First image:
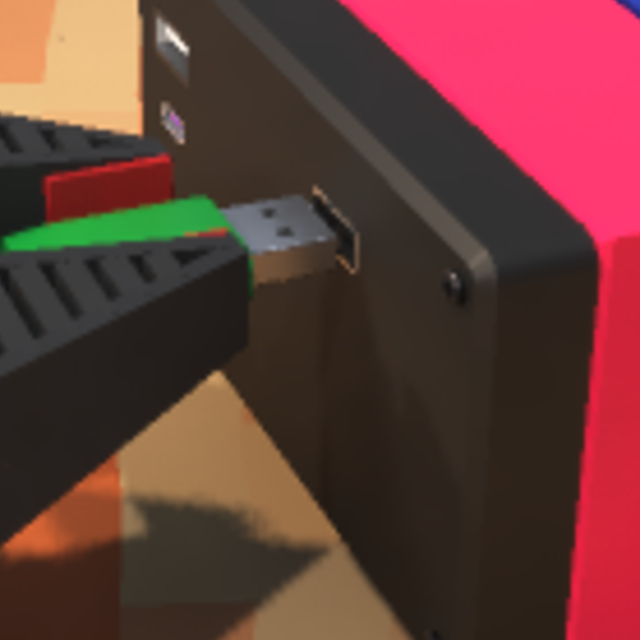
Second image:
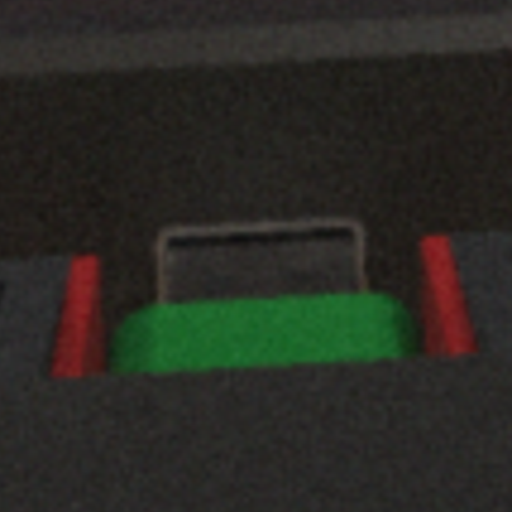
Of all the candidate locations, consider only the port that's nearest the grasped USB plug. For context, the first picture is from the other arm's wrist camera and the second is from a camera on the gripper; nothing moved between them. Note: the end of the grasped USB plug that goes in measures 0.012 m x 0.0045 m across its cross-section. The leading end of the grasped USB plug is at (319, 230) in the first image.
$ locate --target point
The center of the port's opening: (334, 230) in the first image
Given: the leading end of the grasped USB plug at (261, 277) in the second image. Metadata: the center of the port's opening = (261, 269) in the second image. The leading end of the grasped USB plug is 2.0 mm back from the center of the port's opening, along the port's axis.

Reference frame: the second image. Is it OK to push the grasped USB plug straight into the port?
Yes. It's lined up and straight, so slide it straight in.
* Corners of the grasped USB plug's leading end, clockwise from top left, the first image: (301, 193), (339, 236), (338, 269), (300, 225)
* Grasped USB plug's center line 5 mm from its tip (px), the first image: (281, 238)
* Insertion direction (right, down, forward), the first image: [0.93, -0.19, 0.31]
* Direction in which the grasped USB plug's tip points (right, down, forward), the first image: [0.93, -0.19, 0.31]
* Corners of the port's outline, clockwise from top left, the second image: (163, 236), (355, 225), (358, 301), (167, 312)
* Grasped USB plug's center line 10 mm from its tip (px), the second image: (264, 345)
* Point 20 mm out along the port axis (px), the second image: (268, 413)
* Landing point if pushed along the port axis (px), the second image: (261, 265)
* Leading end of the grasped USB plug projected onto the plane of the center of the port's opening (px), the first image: (334, 228)
